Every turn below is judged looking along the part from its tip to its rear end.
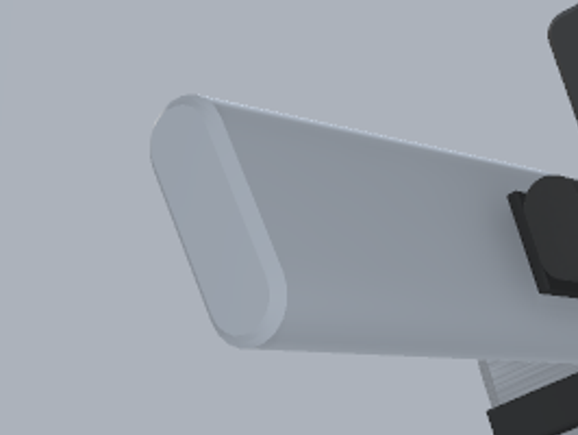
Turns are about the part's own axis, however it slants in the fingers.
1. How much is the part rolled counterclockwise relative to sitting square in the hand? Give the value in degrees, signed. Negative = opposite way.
7
